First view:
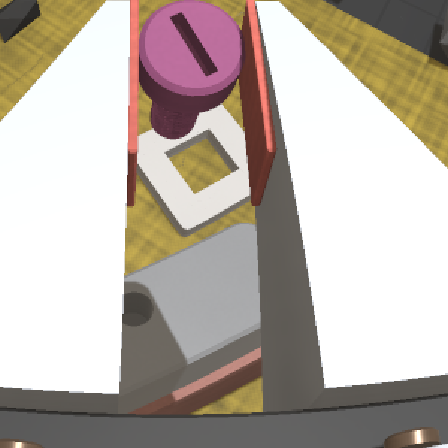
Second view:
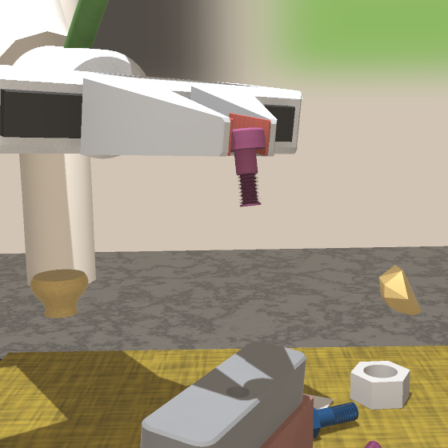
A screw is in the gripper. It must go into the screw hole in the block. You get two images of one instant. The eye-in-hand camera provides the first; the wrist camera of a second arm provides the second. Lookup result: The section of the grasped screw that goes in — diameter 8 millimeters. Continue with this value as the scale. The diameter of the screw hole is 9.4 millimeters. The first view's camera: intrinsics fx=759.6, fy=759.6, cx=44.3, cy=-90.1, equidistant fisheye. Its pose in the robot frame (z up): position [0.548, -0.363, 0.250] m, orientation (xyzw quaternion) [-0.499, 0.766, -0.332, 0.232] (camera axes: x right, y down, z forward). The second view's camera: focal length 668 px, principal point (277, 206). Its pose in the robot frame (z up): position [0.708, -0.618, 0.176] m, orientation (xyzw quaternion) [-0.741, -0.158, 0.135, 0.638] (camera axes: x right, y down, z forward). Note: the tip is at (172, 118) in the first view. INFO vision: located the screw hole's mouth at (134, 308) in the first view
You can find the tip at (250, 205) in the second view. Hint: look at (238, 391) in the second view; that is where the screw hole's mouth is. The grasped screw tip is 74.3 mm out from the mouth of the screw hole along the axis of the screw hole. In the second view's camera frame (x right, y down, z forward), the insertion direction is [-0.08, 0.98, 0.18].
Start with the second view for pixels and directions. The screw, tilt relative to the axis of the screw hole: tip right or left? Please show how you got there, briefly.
Tip at (250, 205)
20 mm back along its center line: (244, 149)
If it were straight, that would be at (254, 149)
The difference has a component of 10.2 px left
At about 2.83 px/mm, that's 10.2 / 2.83 = 3.6 mm
Its rear end leans asin(3.6 / 20) = 10° that way, so its tip points right
Final answer: Right

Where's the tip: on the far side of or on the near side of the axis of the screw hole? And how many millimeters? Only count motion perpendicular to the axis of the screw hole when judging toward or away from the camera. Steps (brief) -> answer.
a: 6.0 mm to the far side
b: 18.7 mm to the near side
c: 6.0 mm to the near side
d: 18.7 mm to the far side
The second view: tip at (250, 205), screw hole at (238, 391)
The first view: tip at (172, 118), screw hole at (134, 308)
Let g be the gap along the axis, d the offset away from the second view's camera, and s the offset to the right in the second view
s ≈ -0.8 mm
In the second view it looks 64.1 mm out along the axis: 0.9 g + 0.44 d = 64.1
In the first view it looks 32.4 mm out along the axis: 0.38 g - 0.77 d + 0.51 s = 32.4
Solving: g = 74.2 mm, d = -6.0 mm
Final answer: c

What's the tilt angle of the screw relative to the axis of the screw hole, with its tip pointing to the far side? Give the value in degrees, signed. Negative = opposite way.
-10
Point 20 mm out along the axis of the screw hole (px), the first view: (137, 275)
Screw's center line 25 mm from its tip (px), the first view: (191, 50)
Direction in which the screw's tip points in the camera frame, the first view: [0.04, 0.62, 0.78]
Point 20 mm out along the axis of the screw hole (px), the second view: (241, 343)
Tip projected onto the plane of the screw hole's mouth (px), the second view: (235, 398)
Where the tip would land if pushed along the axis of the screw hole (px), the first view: (151, 294)

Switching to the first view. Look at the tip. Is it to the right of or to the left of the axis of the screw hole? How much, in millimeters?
Right, 3.7 mm

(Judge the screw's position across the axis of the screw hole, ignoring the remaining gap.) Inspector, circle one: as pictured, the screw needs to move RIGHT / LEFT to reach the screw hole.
Left
